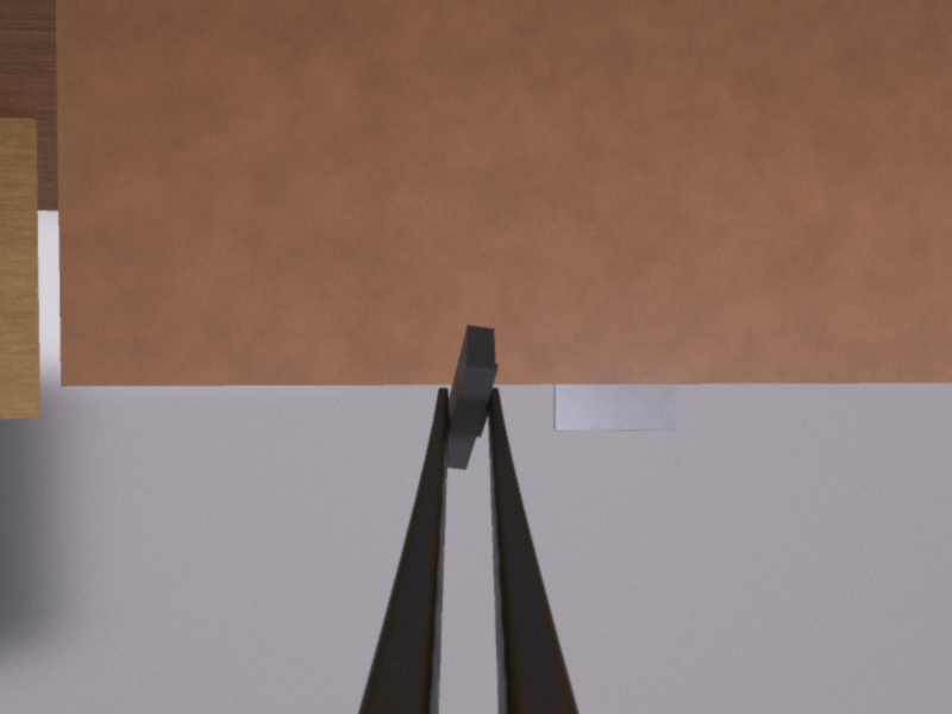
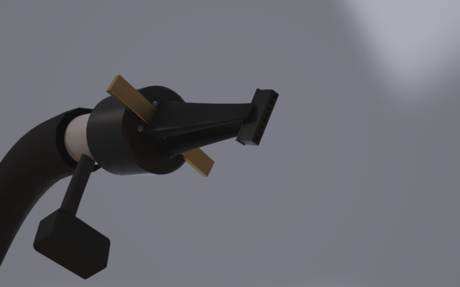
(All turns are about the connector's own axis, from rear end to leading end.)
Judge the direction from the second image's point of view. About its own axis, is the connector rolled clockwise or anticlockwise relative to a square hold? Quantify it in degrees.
anticlockwise, 11 deg
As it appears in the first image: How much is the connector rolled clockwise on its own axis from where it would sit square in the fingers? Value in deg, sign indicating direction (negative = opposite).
11
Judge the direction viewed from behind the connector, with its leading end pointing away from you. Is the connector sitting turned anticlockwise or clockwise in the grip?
clockwise
